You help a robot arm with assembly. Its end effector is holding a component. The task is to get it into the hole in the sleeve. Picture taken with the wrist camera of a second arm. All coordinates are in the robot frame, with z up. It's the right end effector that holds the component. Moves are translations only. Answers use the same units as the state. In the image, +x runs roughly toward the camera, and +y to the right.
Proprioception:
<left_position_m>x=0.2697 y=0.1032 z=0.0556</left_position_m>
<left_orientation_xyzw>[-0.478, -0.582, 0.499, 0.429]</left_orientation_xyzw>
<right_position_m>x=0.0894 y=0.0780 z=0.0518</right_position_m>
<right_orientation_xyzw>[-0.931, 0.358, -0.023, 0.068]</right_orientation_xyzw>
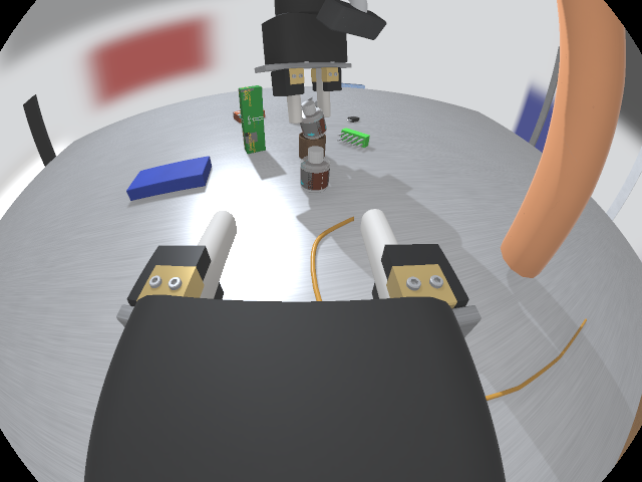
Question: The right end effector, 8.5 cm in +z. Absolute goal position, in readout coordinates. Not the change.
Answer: x=0.0894 y=0.0780 z=0.1368
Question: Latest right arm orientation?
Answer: [-0.931, 0.358, -0.023, 0.068]
